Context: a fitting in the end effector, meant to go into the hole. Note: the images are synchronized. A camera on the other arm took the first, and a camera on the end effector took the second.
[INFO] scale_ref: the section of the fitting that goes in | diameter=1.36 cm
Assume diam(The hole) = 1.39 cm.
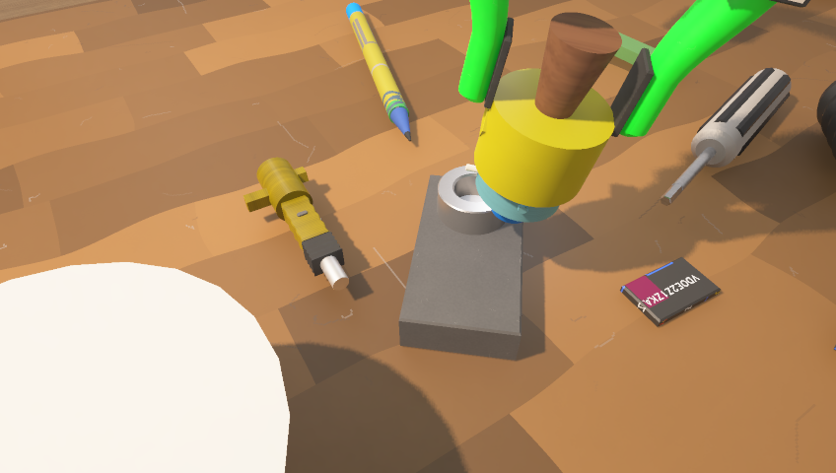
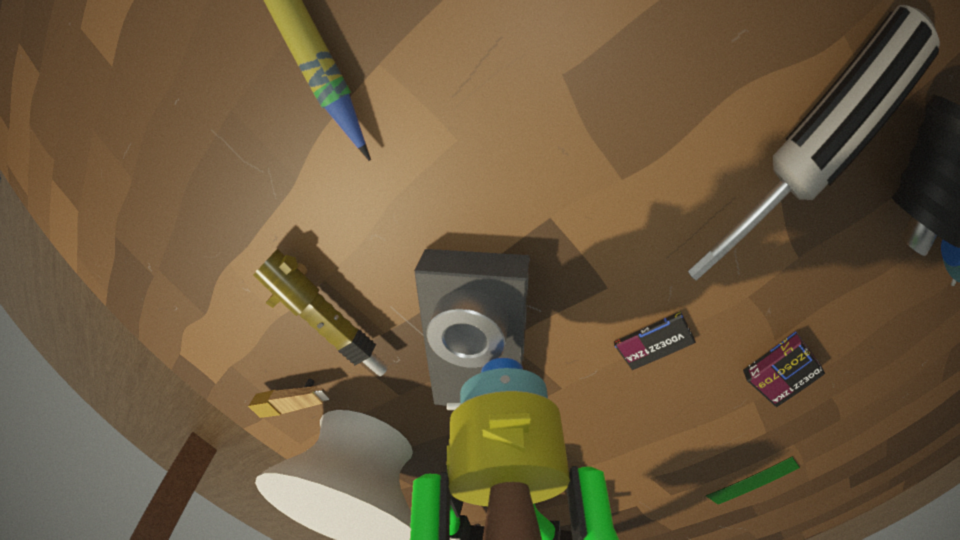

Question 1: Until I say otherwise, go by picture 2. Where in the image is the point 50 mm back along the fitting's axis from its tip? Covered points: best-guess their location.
(511, 519)
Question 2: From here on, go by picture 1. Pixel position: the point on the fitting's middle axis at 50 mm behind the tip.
(566, 76)
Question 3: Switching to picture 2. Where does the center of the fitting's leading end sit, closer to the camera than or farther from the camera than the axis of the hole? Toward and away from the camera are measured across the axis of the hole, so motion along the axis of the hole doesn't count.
farther
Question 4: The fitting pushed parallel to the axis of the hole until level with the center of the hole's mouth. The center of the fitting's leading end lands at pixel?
(502, 367)
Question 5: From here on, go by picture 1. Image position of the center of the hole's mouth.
(474, 187)
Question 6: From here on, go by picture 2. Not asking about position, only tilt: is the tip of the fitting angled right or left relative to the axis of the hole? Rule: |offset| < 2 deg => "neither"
left
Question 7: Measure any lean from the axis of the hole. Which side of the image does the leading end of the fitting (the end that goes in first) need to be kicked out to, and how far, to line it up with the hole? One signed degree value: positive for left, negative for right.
-10°
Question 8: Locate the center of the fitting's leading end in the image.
(502, 370)
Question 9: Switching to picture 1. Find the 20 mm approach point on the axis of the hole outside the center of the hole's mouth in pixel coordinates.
(479, 138)
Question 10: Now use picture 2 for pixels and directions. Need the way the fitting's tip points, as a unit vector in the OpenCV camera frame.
[-0.02, -0.64, 0.77]
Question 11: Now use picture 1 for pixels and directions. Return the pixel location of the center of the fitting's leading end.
(509, 208)
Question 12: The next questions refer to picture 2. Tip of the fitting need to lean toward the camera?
No
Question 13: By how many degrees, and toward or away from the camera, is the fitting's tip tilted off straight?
4 degrees, toward the camera.
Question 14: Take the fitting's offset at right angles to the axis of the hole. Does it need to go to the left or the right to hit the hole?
left
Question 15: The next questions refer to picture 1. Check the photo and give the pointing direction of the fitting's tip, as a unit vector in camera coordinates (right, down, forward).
[-0.15, 0.61, 0.78]
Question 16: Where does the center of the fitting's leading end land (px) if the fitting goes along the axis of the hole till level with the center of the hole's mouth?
(509, 211)
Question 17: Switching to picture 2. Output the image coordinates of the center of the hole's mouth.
(465, 341)
